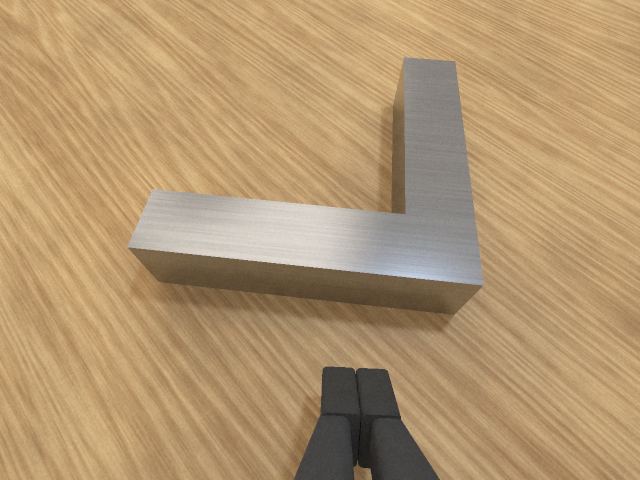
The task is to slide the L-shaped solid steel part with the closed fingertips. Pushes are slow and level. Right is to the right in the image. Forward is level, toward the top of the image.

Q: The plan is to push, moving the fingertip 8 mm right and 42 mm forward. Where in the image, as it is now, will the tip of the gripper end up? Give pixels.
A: (372, 252)

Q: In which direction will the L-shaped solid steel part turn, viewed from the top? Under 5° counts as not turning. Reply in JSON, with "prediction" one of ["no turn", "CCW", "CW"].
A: {"prediction": "no turn"}

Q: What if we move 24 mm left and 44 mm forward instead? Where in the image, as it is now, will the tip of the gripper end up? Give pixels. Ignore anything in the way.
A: (275, 247)

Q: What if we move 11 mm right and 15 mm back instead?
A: (400, 455)
